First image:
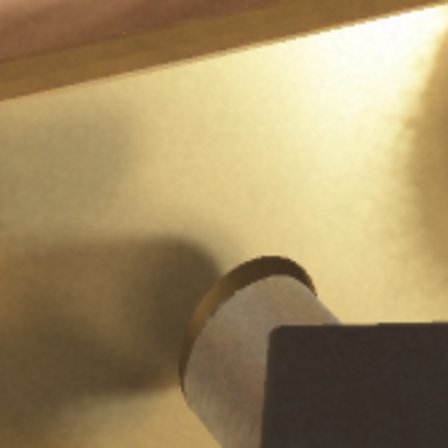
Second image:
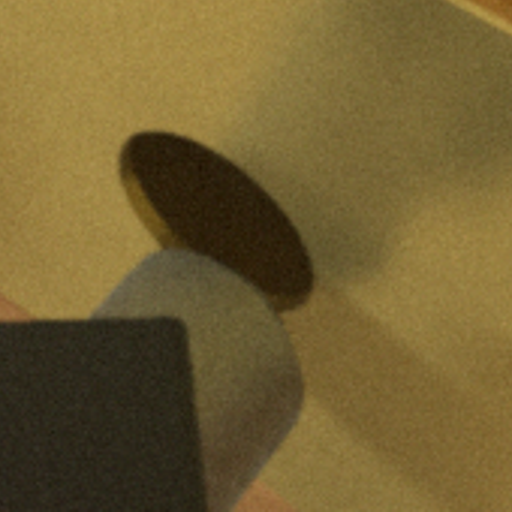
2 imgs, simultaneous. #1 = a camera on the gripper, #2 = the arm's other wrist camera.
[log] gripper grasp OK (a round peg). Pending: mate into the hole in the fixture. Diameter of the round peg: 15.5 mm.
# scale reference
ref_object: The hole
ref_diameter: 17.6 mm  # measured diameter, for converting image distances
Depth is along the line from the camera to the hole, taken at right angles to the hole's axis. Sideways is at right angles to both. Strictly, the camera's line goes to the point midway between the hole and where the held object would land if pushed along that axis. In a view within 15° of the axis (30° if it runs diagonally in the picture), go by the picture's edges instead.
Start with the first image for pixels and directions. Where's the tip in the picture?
(240, 336)
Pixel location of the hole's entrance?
(251, 340)
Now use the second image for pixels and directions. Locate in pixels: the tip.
(226, 328)
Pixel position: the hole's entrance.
(212, 222)
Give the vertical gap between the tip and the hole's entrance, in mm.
4.5
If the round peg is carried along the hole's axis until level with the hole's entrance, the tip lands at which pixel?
(256, 281)
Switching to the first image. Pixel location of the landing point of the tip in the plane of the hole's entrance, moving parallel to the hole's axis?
(217, 317)
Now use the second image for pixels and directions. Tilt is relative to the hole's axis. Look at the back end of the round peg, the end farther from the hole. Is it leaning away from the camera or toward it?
Toward it
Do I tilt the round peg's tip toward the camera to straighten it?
Yes.
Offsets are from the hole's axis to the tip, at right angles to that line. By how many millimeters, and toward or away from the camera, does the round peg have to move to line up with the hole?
2.8 mm toward the camera.
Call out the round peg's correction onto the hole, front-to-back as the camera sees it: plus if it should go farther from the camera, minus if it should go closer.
-2.8 mm
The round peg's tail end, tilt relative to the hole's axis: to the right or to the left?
Left
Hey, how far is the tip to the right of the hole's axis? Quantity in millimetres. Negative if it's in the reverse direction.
+5.1
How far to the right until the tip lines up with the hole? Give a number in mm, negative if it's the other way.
-5.1
